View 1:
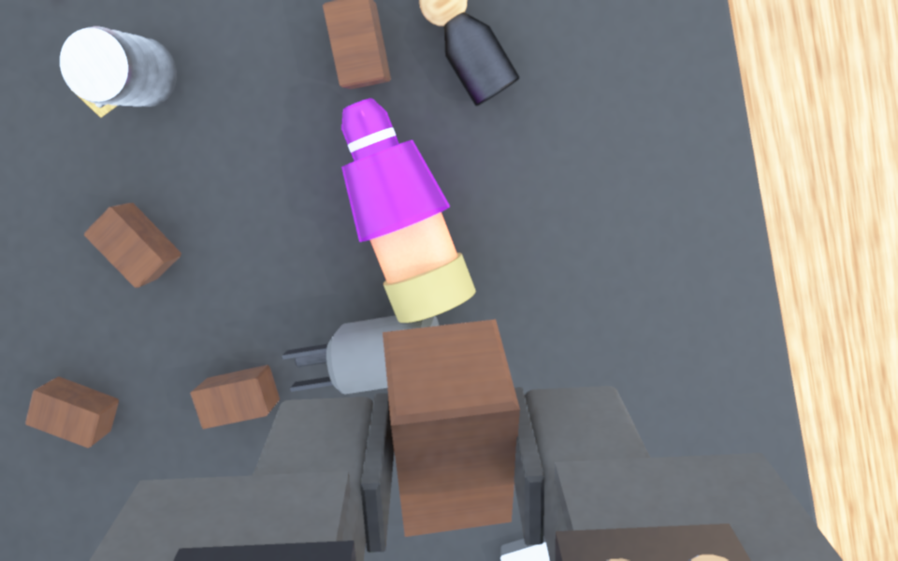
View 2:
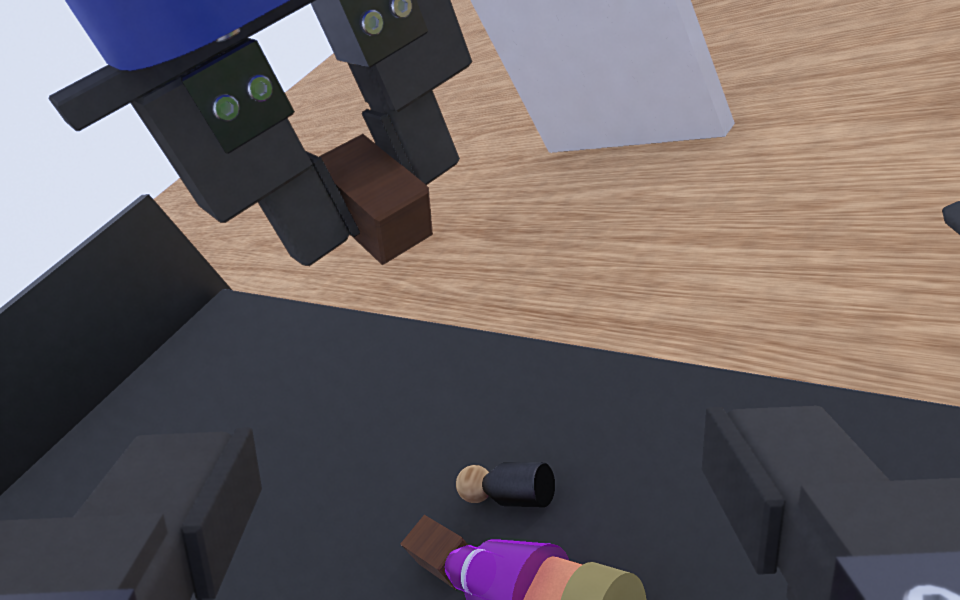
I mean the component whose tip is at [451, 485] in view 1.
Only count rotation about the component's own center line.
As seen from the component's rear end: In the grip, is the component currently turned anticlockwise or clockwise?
Anticlockwise

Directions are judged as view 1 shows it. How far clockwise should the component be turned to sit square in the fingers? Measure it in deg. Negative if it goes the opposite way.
+6

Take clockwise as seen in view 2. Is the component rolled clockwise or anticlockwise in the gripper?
Clockwise

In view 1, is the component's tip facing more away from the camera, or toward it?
Away

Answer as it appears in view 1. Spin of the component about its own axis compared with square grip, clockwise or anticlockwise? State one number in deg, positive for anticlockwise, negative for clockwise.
+6
